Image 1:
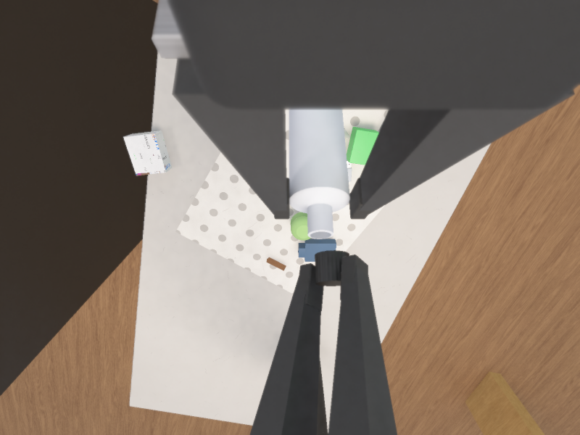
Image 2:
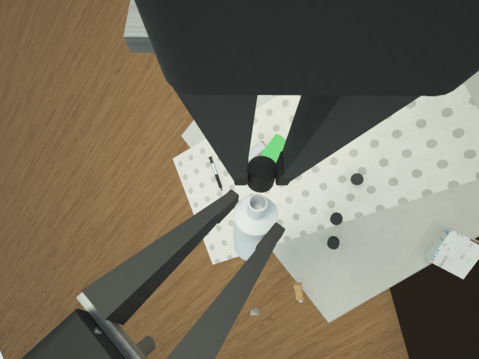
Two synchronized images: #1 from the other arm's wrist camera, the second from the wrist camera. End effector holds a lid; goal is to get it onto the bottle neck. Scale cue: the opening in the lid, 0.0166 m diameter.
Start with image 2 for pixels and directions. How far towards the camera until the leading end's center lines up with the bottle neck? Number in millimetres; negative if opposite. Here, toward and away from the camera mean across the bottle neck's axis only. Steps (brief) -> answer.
Image 2: leading end at (260, 180), bottle neck at (257, 202)
Image 1: leading end at (331, 254), bottle neck at (320, 235)
Let g be the gap along the axis, d the offset away from image 2's camera, and s the offset to the right in image 2
s ≈ -1.1 mm
In image 2 it looks 16.5 mm out along the axis: 0.45 g + 0.89 d + 0.01 s = 16.5
In image 1 it looks 12.3 mm out along the axis: 0.94 g + 0.3 d + 0.12 s = 12.3
Solving: g = 8.7 mm, d = 14.1 mm
=> 14.1
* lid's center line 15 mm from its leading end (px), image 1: (333, 279)
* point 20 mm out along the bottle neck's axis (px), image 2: (260, 189)
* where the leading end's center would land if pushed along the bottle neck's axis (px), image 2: (259, 186)
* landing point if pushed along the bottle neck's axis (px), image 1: (331, 241)
